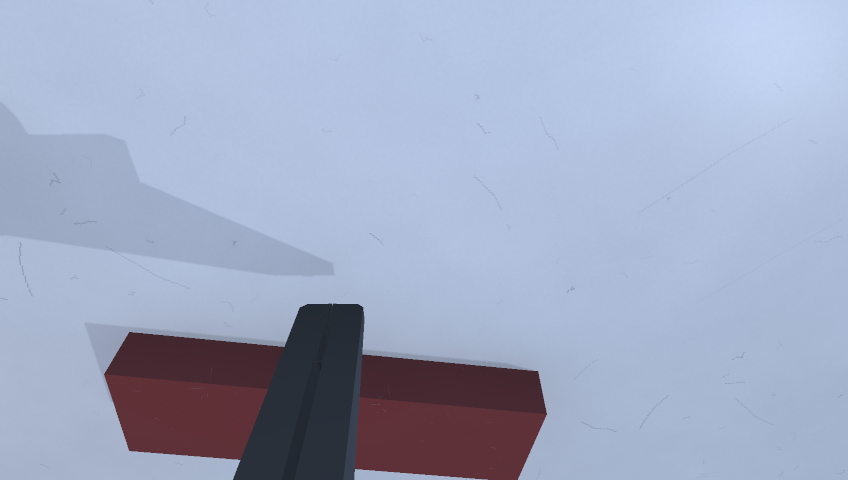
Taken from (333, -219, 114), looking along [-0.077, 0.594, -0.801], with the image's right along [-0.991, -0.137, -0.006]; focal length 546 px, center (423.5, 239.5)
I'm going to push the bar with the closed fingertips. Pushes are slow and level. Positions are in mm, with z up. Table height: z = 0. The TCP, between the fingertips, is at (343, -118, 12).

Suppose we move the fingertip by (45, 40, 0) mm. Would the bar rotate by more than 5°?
Yes

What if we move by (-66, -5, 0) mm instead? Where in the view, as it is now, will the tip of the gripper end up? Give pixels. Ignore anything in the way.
(585, 320)

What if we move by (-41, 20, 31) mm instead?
(484, 476)
